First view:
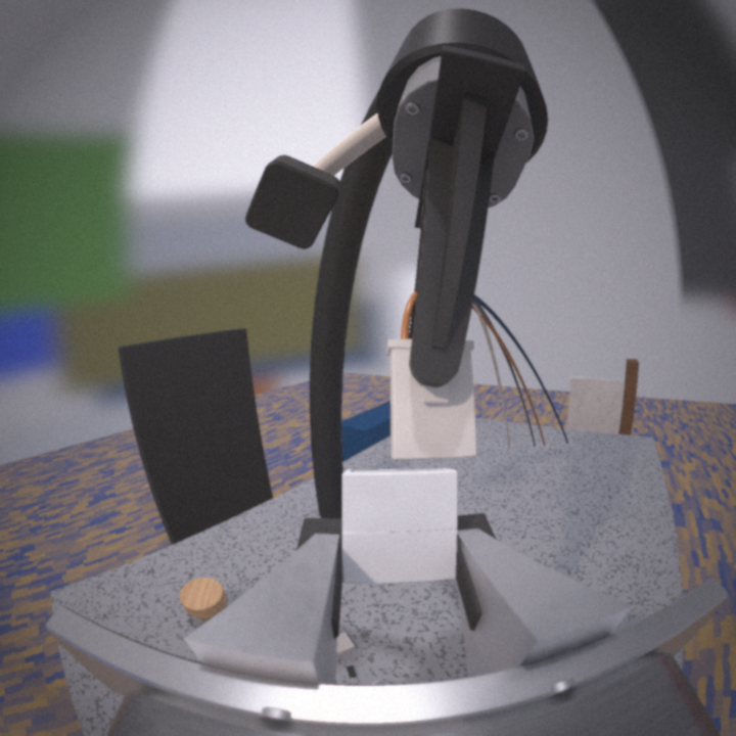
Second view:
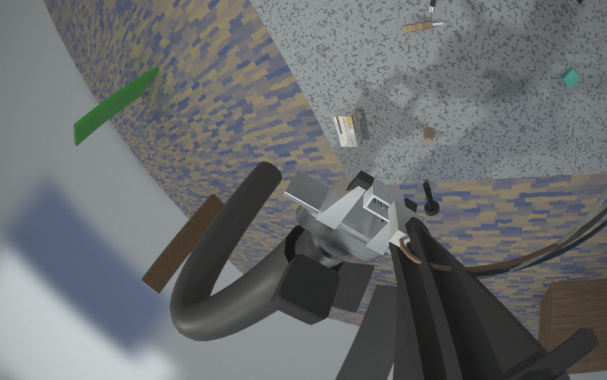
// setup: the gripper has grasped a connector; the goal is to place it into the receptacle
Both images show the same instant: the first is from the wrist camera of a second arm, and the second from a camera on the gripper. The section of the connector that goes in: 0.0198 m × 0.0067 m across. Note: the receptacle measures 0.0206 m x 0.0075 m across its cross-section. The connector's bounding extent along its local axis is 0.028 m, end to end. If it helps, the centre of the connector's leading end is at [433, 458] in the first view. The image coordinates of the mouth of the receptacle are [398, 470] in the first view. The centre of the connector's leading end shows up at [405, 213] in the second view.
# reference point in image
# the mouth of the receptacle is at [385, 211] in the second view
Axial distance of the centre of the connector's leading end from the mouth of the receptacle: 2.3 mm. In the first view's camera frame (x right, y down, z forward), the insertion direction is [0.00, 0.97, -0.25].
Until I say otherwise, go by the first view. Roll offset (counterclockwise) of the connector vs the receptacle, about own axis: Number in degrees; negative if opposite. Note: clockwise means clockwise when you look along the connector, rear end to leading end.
0

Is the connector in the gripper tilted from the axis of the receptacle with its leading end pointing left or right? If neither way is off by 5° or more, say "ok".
ok

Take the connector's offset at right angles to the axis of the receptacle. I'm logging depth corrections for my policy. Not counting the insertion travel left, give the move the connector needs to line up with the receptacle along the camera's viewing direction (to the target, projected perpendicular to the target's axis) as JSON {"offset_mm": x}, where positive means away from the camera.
{"offset_mm": -8}

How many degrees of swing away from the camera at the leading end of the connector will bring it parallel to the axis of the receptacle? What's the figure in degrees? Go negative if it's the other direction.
0

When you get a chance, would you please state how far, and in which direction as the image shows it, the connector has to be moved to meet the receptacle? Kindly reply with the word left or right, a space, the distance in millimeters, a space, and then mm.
left 8 mm

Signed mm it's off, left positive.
-8 mm
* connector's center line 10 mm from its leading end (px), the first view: [432, 416]
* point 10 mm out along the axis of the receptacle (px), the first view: [397, 425]
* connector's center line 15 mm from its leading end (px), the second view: [408, 229]
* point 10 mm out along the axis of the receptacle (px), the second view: [386, 221]
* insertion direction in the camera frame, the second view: [0.23, -0.44, 0.87]
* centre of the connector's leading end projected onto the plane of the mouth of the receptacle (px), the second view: [405, 210]
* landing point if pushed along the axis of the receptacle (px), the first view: [433, 468]

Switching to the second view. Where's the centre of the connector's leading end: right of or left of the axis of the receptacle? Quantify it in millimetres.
11 mm right

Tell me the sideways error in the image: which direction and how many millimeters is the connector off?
Right, 11 mm
